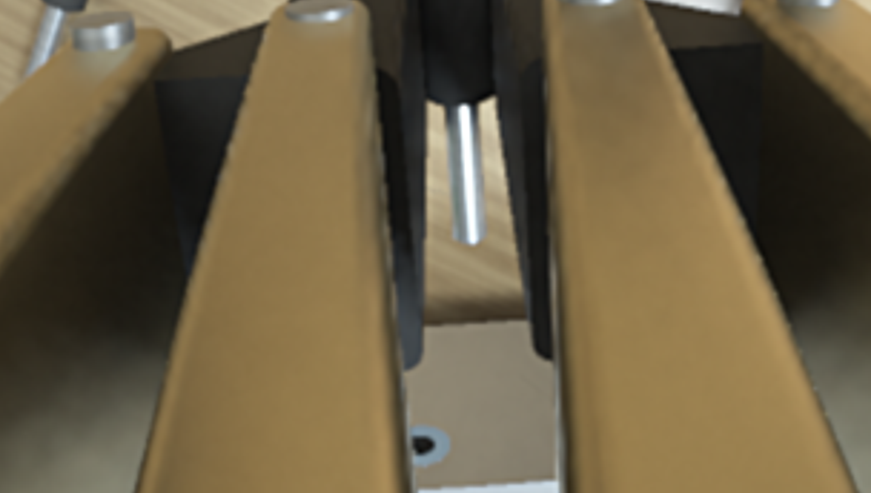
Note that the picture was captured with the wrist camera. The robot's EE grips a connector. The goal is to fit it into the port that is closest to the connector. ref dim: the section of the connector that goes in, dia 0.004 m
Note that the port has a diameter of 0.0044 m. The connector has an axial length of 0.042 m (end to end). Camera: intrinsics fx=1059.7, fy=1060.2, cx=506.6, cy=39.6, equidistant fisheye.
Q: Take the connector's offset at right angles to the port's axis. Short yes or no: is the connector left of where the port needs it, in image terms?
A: No
